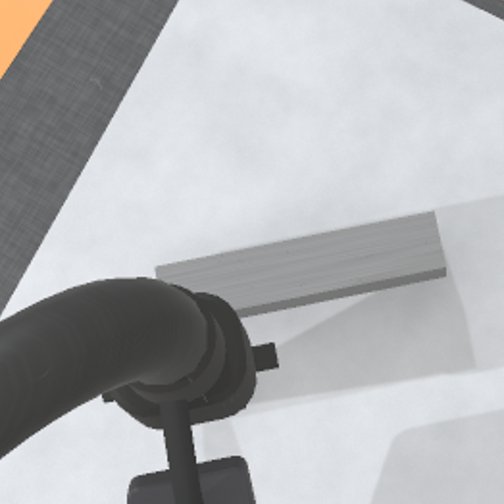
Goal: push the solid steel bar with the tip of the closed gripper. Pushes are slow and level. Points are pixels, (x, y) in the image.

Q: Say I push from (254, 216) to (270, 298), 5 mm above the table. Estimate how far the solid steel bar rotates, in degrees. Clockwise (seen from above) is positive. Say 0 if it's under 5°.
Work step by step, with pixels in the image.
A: In the image, it goes mostly down.
The center of mass is at (302, 271). Projected to the push's height, it's at (303, 275).
The push's line passes left of the center of mass.
Pushing down, left of the center of mass, turns it counterclockwise.
Answer: -26
